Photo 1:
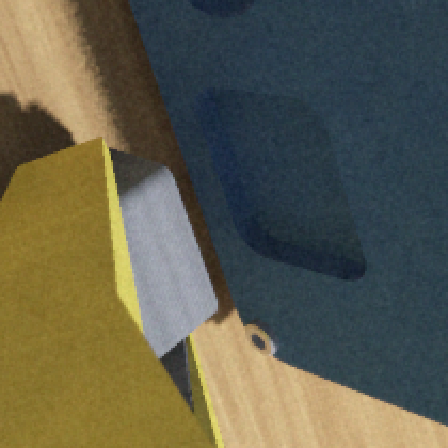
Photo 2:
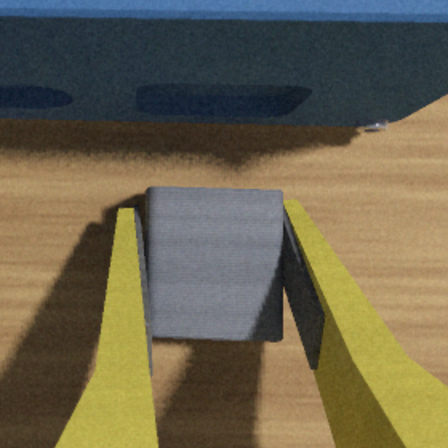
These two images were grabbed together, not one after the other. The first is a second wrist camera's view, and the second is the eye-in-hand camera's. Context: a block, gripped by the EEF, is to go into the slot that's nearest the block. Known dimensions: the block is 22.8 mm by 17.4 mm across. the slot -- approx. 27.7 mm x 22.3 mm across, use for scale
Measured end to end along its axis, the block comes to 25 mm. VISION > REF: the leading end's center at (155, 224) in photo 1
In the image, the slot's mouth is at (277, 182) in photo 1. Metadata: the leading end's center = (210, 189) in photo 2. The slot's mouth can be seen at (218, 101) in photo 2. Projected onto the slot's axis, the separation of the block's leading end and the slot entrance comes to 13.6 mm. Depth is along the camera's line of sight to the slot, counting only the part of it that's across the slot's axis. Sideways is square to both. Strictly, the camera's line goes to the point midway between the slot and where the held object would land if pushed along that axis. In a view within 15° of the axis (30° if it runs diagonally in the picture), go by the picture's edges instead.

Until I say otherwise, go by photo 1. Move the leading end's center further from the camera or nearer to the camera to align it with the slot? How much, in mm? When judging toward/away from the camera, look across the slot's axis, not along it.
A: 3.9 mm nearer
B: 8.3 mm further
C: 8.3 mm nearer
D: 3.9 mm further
C
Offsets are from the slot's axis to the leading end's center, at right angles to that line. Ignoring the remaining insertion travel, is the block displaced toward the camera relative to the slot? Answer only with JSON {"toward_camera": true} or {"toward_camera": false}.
{"toward_camera": false}
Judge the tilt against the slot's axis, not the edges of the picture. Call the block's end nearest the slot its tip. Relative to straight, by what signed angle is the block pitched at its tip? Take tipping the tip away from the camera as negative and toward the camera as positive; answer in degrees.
+4.4°
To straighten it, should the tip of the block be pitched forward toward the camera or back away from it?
The tip should be pitched back away from the camera.
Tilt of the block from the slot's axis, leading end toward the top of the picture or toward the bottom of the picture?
down
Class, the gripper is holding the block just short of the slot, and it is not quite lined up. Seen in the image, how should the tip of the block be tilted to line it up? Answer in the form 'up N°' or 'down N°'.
up 3.3°
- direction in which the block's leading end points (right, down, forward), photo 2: [0.03, -0.99, 0.11]
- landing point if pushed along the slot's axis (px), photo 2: (210, 115)
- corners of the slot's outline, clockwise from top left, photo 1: (187, 84), (318, 99), (373, 288), (243, 251)
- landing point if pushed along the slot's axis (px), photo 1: (220, 171)
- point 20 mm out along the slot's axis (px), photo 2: (218, 220)
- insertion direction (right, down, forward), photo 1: [0.70, -0.44, 0.57]
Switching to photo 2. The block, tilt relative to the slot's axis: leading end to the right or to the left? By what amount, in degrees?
0.8° right
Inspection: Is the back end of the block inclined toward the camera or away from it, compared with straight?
The back end is inclined 5.4° away from the camera.
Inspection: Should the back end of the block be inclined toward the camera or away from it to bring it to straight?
The back end should be inclined 5.4° toward the camera.
